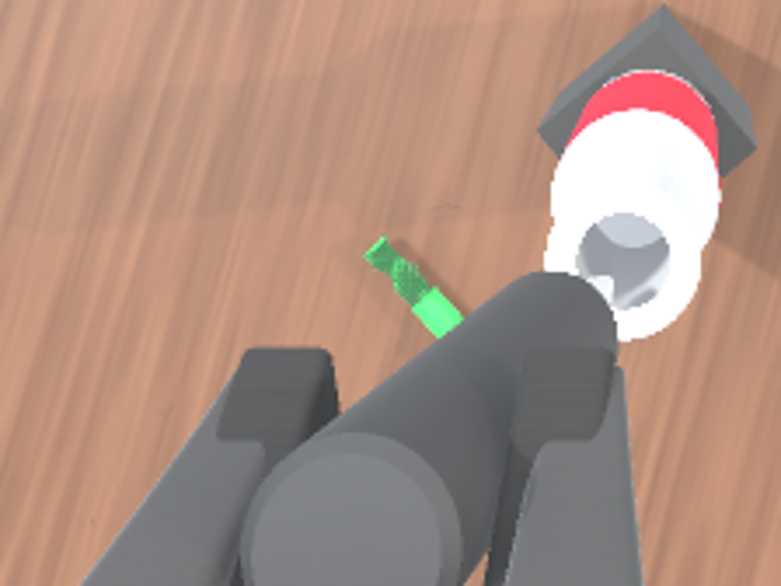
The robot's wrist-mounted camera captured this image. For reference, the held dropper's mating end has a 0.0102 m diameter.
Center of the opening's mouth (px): (623, 261)
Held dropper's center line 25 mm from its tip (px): (569, 321)
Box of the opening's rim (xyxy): [575, 212, 671, 309]
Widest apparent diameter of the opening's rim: 98 px
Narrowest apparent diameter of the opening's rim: 95 px
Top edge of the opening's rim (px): (623, 212)
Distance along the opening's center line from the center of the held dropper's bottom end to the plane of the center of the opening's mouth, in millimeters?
Can't tell exactly when looking along the axis: probably 0 to 19 mm. A look from the side would settle it.
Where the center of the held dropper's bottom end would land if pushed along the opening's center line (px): (605, 283)
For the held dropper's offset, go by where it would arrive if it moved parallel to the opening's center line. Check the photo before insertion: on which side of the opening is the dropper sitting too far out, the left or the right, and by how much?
The left, 2 mm
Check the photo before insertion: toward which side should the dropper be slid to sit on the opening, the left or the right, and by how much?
The right, 2 mm
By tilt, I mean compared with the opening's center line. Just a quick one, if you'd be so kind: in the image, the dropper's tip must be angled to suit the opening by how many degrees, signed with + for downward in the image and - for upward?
-4°
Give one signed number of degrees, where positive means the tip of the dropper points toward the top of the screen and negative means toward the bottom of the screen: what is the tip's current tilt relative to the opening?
-4
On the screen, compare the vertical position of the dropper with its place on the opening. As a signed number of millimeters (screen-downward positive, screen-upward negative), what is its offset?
+3 mm
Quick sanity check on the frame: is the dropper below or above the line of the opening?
Below
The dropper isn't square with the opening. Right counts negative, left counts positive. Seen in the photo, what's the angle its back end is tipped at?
6°
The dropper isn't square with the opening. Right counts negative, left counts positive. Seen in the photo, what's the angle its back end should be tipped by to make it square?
-6°
